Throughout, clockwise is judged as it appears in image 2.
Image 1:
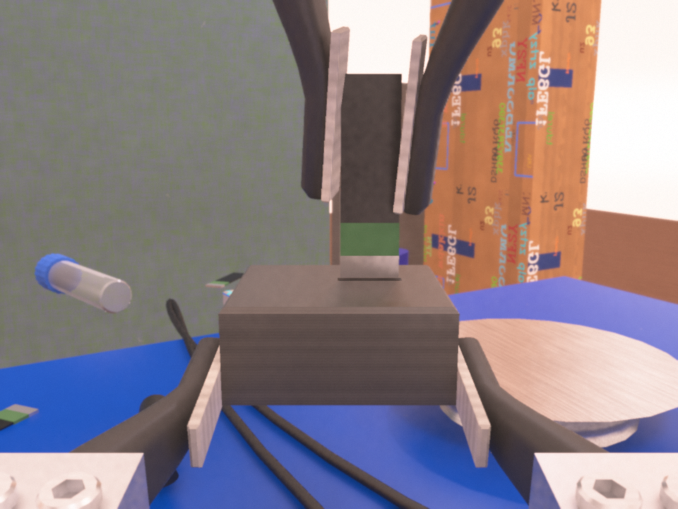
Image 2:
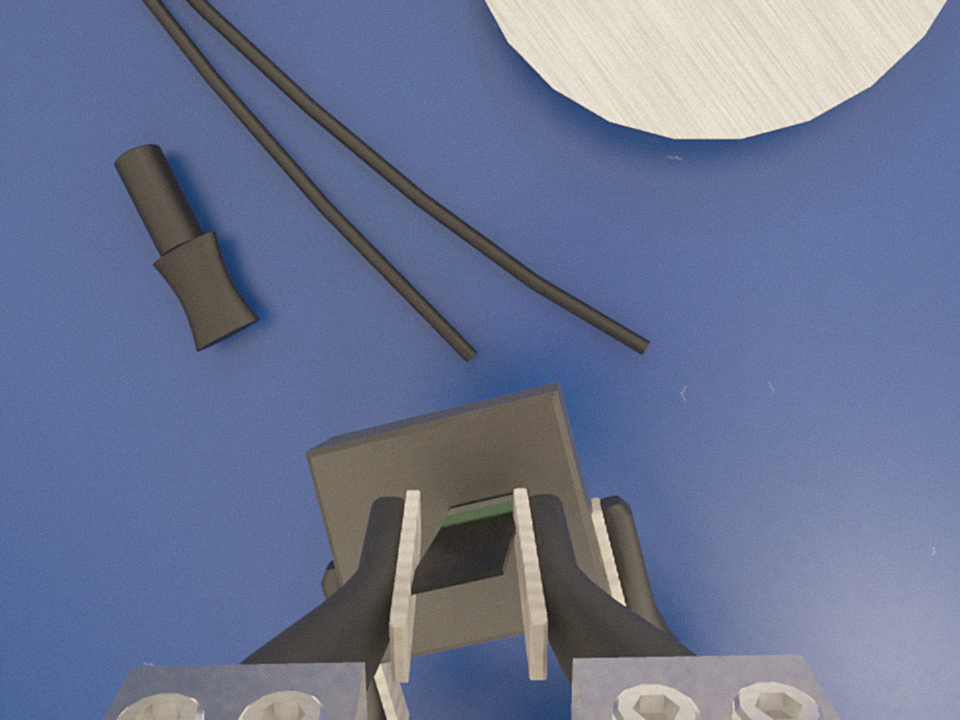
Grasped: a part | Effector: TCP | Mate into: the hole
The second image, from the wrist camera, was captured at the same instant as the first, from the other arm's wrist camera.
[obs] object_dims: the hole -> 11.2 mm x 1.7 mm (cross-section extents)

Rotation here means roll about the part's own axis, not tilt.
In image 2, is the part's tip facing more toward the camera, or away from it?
Away
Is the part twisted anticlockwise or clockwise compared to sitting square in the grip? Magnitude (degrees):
Anticlockwise, 14 degrees
